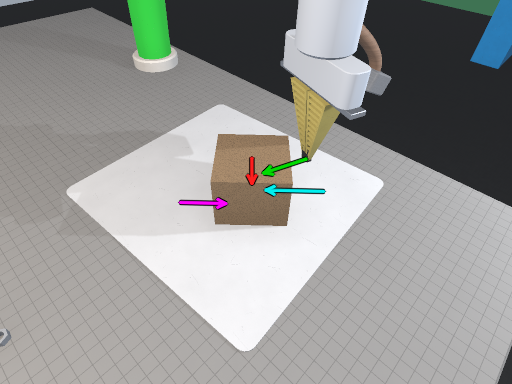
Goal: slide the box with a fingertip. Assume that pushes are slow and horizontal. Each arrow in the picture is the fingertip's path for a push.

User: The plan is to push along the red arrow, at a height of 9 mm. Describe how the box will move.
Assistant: It slides along with almost no turn.
